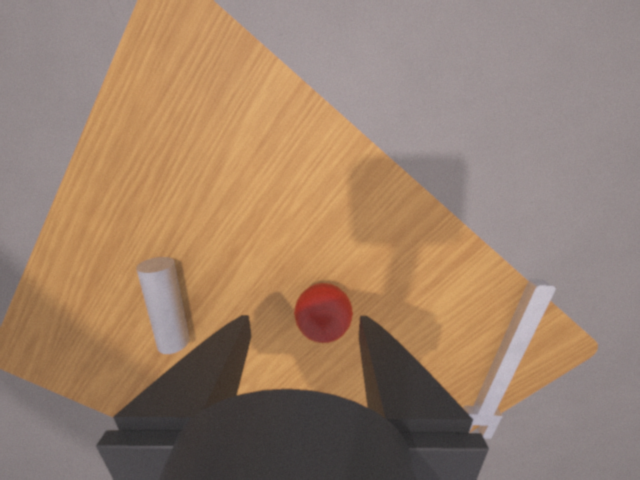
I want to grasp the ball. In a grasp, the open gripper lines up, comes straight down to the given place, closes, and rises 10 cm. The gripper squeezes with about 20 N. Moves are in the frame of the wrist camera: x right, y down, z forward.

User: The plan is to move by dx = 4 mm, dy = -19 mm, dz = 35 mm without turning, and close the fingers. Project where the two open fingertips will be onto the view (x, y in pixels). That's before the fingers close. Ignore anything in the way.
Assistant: (268, 284) and (358, 284)

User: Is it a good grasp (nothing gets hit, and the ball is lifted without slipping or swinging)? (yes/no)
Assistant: no
